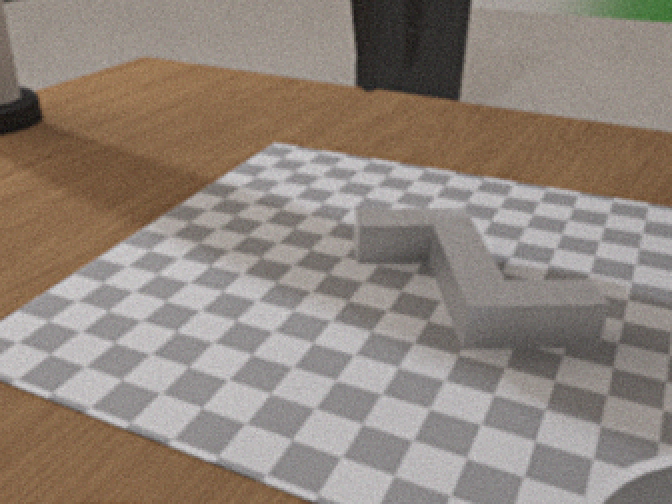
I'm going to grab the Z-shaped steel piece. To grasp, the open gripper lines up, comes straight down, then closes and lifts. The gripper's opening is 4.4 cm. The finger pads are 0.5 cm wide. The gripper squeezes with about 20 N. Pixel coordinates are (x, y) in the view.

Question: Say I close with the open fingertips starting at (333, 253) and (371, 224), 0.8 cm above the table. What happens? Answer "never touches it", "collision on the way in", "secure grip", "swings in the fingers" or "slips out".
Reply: slips out
